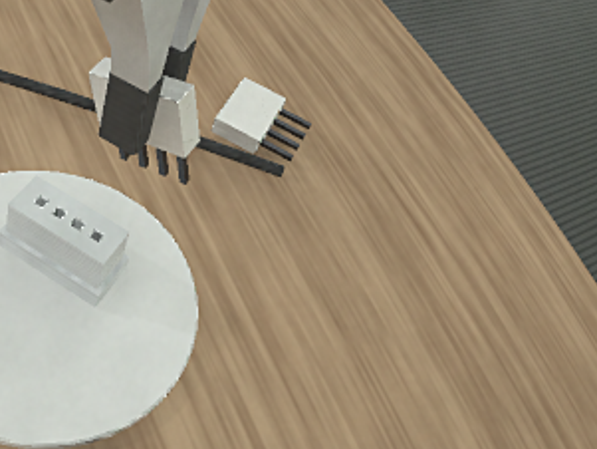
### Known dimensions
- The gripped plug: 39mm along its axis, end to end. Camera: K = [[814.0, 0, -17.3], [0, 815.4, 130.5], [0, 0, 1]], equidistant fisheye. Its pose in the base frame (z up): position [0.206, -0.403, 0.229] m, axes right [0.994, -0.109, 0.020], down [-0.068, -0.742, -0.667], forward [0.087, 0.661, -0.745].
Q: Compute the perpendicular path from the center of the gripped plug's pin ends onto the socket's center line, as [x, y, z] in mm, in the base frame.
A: [-25.4, 3.8, 0.0]
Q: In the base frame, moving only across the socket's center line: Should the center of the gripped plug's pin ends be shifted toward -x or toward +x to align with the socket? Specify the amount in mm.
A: -x, 25.4 mm
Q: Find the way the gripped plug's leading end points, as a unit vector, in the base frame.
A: [0.25, -0.16, -0.96]
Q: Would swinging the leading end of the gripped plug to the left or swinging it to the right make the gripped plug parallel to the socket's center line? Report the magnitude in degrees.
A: Left, 17°
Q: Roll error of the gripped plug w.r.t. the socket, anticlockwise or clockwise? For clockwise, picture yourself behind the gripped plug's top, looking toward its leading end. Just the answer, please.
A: Clockwise
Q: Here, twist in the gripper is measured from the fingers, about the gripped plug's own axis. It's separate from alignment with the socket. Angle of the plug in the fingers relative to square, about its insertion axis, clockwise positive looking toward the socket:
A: +4°
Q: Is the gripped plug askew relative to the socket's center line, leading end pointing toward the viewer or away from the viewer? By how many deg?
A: Toward, 3°
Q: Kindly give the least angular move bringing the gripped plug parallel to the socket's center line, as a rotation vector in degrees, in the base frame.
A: [9, 15, 0]
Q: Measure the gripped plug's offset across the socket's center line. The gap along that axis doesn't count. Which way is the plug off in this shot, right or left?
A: It's off to the right.
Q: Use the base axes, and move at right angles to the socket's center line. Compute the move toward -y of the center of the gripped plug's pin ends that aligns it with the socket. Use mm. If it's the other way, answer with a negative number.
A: -3.8
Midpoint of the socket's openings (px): [68, 218]
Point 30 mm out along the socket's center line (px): [77, 164]
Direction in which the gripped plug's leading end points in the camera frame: [0.25, 0.74, 0.63]
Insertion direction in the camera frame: [-0.02, 0.67, 0.75]
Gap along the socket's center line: 29.1 mm
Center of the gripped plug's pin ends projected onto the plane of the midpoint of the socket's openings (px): [139, 220]
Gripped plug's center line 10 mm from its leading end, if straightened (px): [159, 149]
